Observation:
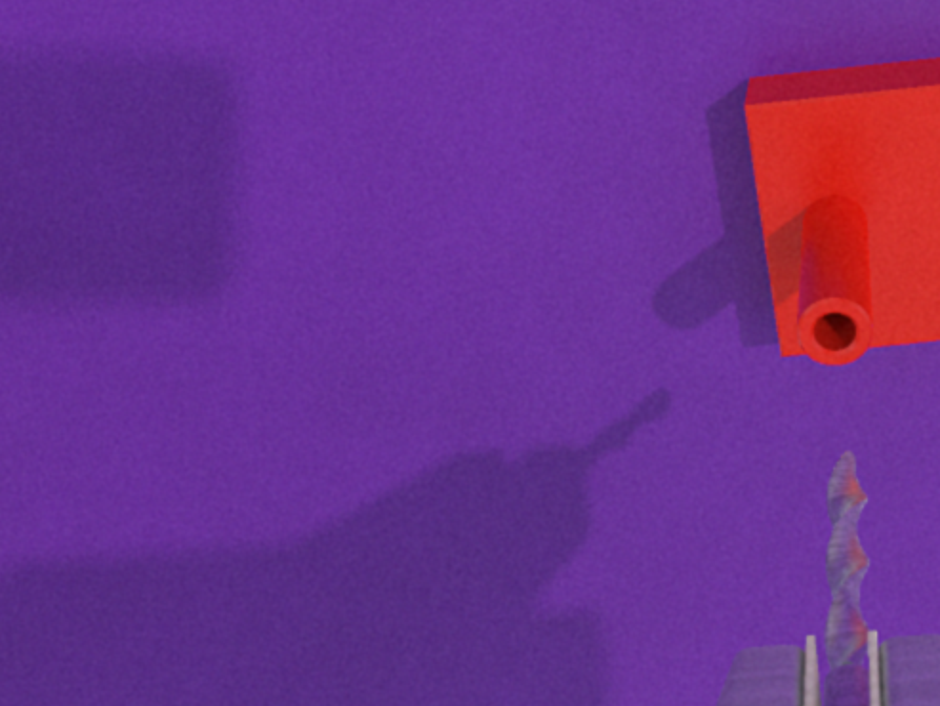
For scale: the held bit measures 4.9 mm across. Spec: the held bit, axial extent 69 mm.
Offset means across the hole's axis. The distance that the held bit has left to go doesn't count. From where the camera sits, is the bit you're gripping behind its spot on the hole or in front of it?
Behind
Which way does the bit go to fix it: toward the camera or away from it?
Toward the camera, 13.3 mm.
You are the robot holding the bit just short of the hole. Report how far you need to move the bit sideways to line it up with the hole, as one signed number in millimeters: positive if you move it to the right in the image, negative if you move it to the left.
-1.4 mm
